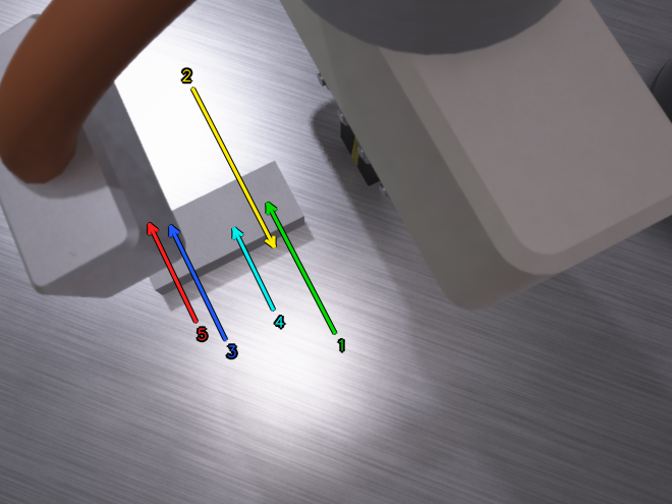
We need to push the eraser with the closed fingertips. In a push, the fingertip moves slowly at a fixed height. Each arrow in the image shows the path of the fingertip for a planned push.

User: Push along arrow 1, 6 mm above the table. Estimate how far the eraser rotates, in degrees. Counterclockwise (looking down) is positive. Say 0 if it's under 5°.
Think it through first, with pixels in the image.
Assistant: The push goes from (334, 332) to (267, 203).
In the image, it goes mostly up.
The center of mass is at (218, 228).
The push's line passes right of the center of mass.
Pushing up, right of the center of mass, turns it counterclockwise.
Answer: 40
